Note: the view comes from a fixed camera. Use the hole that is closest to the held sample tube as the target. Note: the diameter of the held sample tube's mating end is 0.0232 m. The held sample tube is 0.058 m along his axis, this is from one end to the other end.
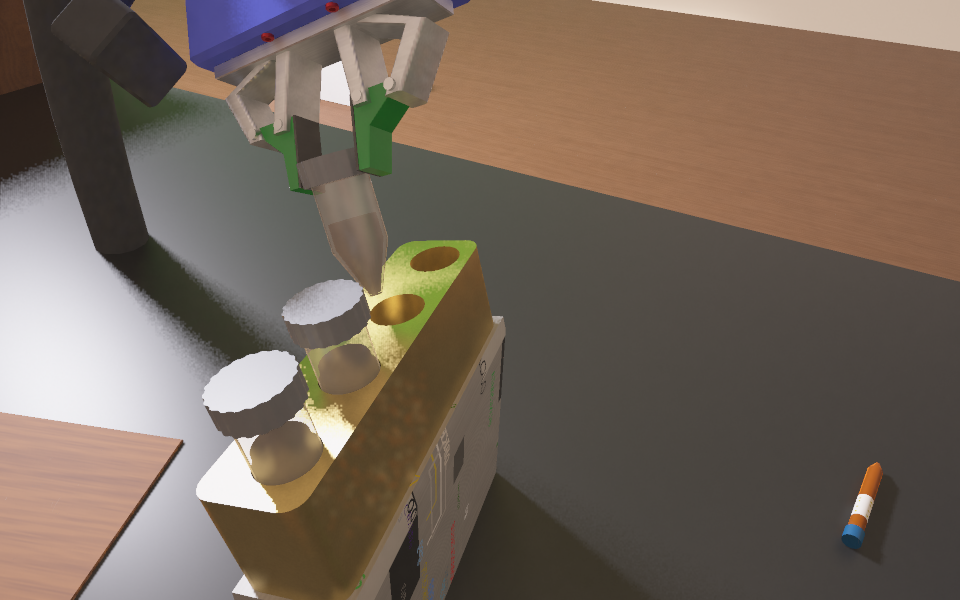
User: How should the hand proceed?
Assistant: Tilt the held sample tube's tail end 19.6° towards the camera, pivoting on its leading end. Shift the held sample tube 6.6 mm right and 1.8 mm away from the camera. Then guide it straight in.

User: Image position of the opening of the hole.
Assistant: x=397, y=309

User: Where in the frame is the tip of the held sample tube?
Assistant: x=375, y=294

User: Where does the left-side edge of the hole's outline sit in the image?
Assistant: x=369, y=317

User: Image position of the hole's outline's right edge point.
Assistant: x=424, y=300

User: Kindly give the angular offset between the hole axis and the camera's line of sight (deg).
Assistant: 59.9

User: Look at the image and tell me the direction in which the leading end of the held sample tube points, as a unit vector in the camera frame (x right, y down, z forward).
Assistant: [0.26, 0.94, 0.20]

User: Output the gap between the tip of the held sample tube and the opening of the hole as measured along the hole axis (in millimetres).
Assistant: 10.8

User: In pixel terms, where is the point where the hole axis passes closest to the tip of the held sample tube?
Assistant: x=390, y=287

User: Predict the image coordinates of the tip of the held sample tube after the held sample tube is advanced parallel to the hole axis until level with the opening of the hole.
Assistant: x=382, y=316

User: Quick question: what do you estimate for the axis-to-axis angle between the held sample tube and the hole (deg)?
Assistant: 19.6
